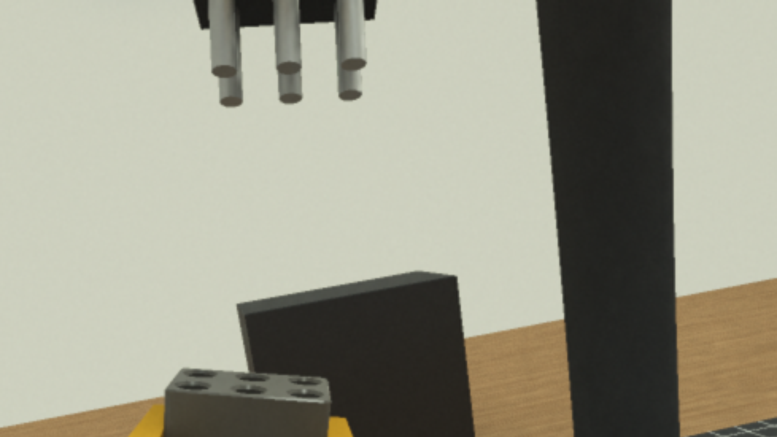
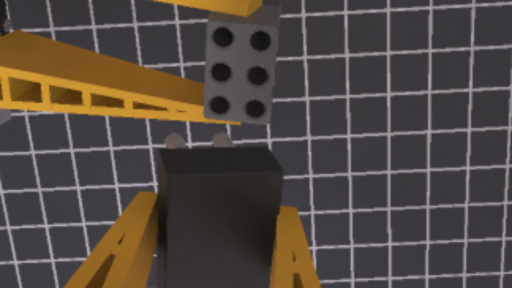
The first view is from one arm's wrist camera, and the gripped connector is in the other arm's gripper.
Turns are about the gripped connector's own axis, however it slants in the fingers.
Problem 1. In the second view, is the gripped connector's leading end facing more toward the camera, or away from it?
away

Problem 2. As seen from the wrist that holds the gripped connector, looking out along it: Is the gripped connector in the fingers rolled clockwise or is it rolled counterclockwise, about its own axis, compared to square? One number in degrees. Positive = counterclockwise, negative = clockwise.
1
